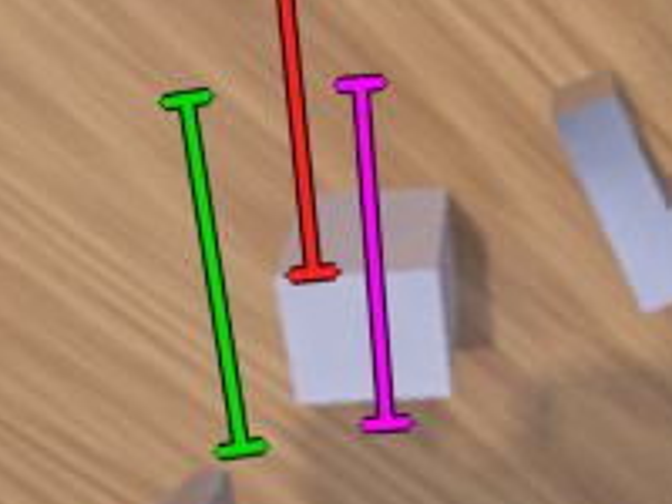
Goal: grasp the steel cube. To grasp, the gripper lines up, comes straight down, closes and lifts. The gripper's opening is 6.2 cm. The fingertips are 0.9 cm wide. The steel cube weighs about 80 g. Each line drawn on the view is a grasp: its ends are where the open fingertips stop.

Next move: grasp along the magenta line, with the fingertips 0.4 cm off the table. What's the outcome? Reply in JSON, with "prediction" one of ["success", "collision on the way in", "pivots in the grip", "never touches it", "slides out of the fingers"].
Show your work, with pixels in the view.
Open fingertips: [386, 423] and [360, 83]
Way in: clear.
The fingers overlap it by 1.8 cm from their tips.
Width at the pads: 2.2 cm
Once gripped, the pads press on it head-on.
Weight: about 80 g
Center of mass: [374, 292], 0.1 cm horizontally from the middle of where it's gripped
The pads can hold that.
Answer: {"prediction": "success"}
